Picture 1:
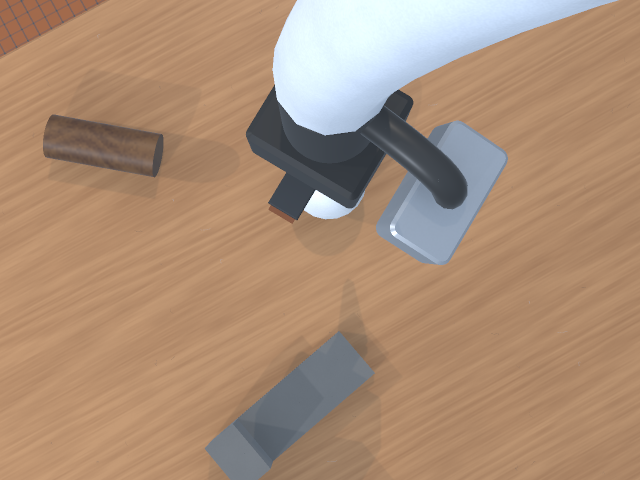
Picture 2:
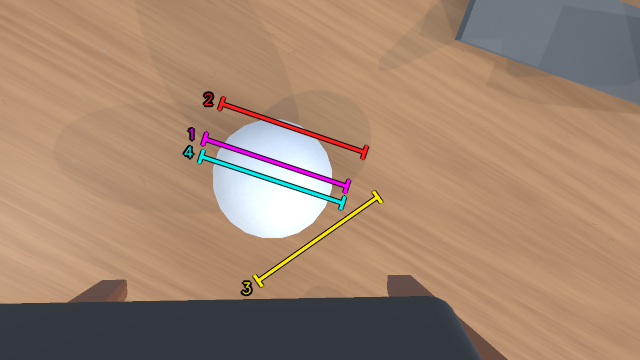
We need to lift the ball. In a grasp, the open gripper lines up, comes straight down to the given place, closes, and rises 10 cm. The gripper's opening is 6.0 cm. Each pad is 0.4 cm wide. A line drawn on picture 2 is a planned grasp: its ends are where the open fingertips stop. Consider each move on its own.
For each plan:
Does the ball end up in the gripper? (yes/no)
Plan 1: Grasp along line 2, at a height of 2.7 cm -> no
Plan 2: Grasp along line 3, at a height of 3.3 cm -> no
